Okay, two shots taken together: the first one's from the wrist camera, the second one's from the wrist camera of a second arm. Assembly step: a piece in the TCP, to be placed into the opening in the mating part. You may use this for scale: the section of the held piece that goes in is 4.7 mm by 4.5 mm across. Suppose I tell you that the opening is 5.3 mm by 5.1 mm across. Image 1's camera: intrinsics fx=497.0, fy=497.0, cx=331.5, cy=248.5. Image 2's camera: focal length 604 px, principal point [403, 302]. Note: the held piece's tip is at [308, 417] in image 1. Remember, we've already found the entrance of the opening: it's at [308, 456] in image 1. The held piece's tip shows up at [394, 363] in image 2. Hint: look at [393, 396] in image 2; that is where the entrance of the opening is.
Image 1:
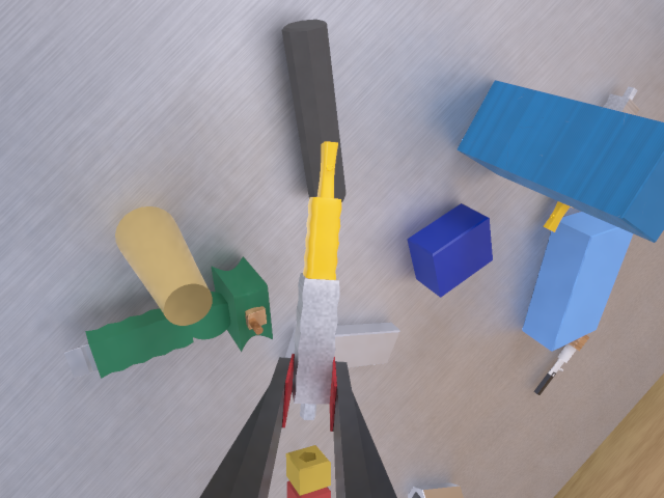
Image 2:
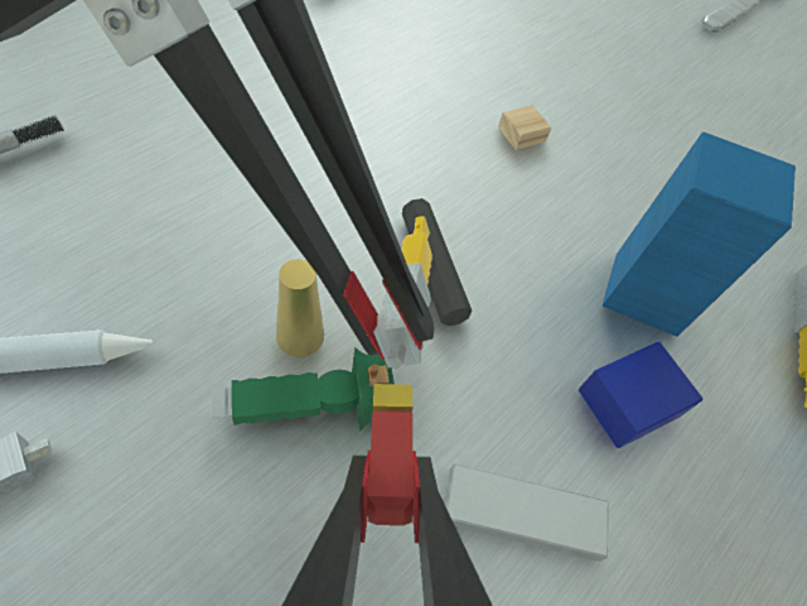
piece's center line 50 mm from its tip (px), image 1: [321, 245]
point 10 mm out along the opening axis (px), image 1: [307, 425]
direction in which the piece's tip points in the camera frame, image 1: [-0.08, 0.99, 0.07]
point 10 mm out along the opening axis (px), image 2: [393, 369]
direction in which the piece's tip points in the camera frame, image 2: [-0.12, 0.59, -0.80]
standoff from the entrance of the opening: 12.3 mm
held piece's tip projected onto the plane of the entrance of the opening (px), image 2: [393, 396]
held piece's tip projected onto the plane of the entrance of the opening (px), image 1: [308, 456]

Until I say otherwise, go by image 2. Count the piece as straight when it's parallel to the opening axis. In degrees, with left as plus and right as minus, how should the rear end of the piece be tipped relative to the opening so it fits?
+6.9°

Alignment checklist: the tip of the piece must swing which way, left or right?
right

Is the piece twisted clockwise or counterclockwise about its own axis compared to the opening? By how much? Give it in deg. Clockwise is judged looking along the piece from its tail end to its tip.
clockwise, 18.1°

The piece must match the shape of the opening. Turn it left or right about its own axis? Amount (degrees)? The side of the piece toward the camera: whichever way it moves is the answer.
right, 18.1°

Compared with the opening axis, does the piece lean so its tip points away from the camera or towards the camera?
towards

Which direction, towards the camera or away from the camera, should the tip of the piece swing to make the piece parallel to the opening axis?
away

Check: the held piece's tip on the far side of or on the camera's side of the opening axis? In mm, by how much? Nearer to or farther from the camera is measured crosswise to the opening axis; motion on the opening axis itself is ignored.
far side, 0.1 mm
